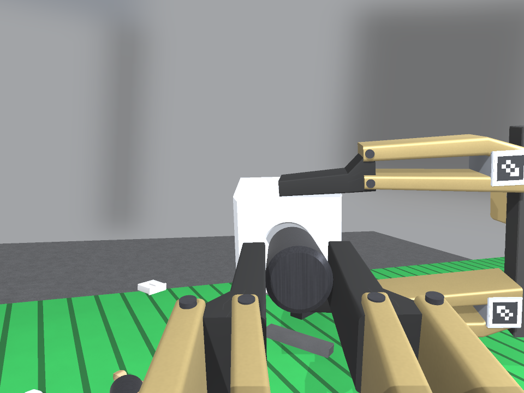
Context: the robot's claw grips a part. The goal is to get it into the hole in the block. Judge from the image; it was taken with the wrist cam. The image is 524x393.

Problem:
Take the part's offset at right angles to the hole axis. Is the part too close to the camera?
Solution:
Yes.
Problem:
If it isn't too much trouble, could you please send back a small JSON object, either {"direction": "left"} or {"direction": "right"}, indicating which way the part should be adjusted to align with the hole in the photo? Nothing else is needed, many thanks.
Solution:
{"direction": "left"}
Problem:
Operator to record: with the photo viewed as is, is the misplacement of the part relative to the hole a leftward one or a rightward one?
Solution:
Rightward
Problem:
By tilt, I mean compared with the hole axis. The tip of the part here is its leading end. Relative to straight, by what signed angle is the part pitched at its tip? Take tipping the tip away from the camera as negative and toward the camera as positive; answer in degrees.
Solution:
-10°
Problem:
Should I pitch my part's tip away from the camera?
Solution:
No.
